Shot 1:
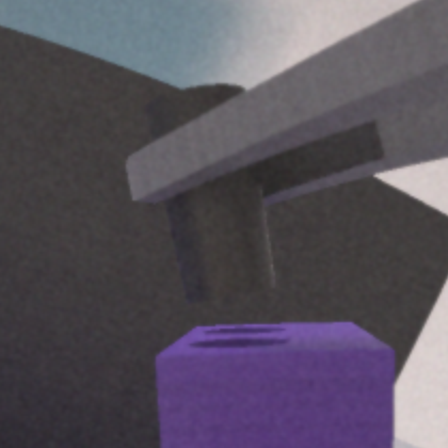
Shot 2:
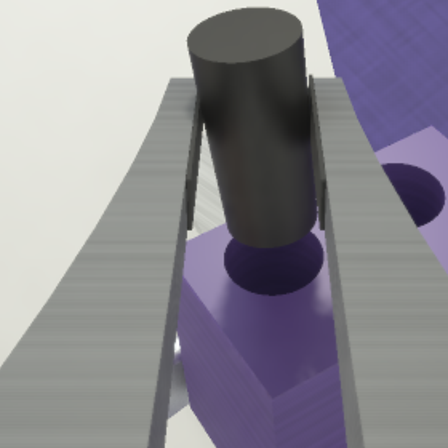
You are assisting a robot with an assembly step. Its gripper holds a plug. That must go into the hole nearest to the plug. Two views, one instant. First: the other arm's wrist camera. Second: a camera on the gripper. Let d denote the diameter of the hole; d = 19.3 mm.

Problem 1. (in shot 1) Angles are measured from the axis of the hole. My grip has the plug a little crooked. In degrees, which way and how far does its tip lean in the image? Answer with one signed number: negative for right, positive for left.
-8°
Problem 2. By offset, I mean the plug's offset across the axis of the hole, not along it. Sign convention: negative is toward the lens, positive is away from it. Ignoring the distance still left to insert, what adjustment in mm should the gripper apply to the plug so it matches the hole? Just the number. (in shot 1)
-0.9
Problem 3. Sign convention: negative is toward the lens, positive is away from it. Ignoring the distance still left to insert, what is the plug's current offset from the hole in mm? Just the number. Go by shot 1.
0.9
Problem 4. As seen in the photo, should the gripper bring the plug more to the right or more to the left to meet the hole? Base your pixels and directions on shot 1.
It should bring it more to the right.
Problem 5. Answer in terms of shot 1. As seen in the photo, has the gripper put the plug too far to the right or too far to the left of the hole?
It has put it too far to the left.
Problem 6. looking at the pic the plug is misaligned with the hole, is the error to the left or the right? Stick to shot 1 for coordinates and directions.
to the left
